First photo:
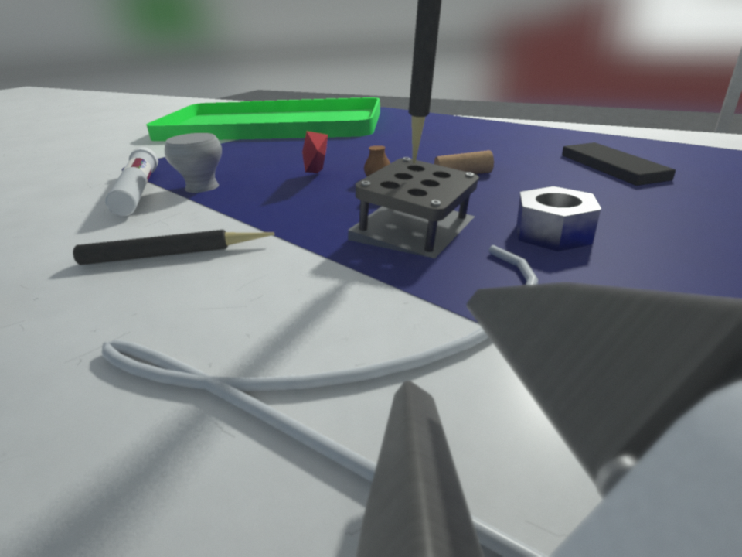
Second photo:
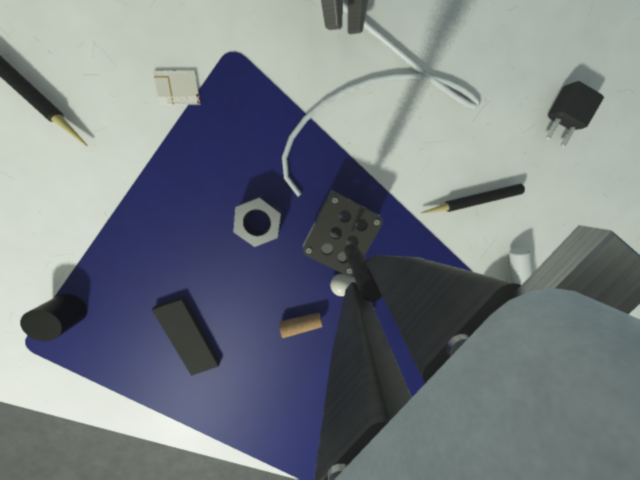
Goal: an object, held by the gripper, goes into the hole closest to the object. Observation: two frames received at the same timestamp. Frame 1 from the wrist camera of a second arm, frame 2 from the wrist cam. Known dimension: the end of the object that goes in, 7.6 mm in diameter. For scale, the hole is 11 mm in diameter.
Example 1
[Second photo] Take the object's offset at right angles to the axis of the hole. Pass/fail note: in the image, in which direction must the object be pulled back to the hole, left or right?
Right

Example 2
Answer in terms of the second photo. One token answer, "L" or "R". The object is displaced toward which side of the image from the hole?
L
